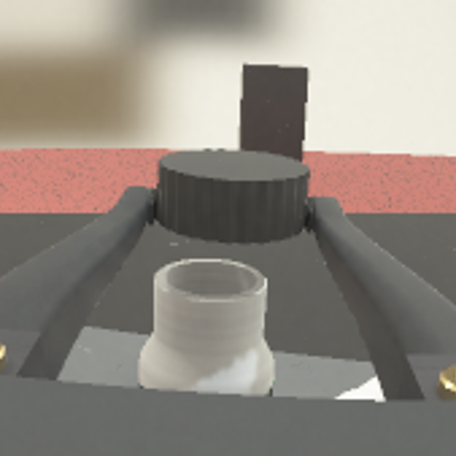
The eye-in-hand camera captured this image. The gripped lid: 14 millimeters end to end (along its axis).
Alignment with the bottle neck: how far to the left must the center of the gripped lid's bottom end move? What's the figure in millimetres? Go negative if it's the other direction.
3.9

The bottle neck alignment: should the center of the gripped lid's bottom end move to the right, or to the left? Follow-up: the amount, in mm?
3.9 mm left
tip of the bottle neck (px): (211, 277)
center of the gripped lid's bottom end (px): (230, 220)
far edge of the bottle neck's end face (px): (212, 258)
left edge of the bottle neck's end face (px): (157, 274)
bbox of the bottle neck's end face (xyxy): [157, 258, 265, 299]
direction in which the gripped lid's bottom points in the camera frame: [-0.05, 0.95, 0.30]
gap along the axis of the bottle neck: 14.9 mm
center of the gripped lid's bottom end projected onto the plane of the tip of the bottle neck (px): (227, 279)
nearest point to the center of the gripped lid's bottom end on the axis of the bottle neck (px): (213, 218)
